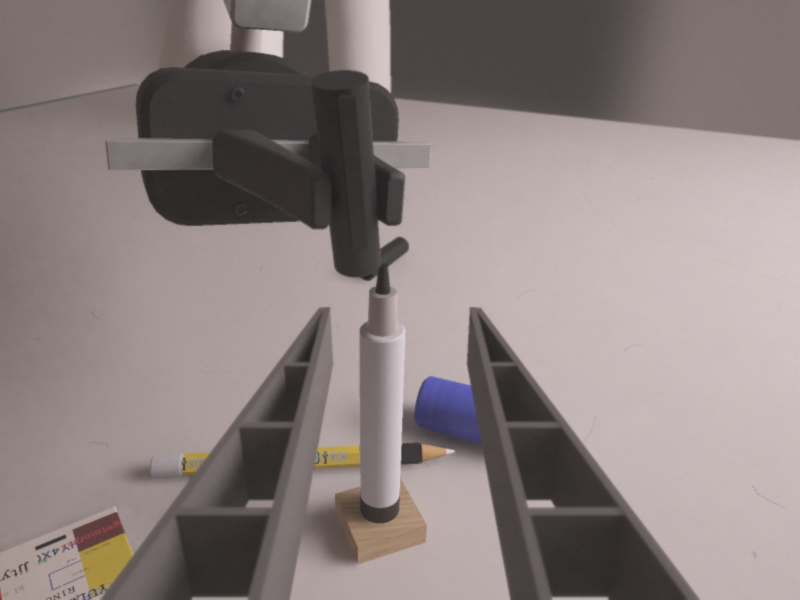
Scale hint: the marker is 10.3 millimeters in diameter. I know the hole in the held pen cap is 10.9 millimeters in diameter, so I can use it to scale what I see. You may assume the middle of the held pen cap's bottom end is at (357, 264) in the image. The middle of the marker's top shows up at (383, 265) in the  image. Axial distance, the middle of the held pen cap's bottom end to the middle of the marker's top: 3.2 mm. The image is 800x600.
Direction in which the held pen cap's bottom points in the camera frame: [0.04, 0.78, 0.62]
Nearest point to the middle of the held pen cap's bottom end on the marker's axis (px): (383, 256)
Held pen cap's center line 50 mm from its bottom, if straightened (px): (356, 98)
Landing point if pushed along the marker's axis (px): (357, 273)

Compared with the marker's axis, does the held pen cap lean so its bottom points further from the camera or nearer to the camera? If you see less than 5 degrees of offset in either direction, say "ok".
Further

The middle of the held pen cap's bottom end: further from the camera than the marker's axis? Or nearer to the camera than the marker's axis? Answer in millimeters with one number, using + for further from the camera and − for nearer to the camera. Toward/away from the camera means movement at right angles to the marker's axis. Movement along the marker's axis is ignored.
-6

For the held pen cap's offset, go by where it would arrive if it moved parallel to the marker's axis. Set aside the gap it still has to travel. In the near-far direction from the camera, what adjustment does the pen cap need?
Move it farther from the camera.

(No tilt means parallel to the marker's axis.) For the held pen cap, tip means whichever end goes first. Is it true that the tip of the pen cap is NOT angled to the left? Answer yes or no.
yes

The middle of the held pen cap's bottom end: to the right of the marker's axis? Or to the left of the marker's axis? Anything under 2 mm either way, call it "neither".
Left

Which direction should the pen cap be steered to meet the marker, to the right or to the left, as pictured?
It should be steered to the right.

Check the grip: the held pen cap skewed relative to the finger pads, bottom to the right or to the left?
Right
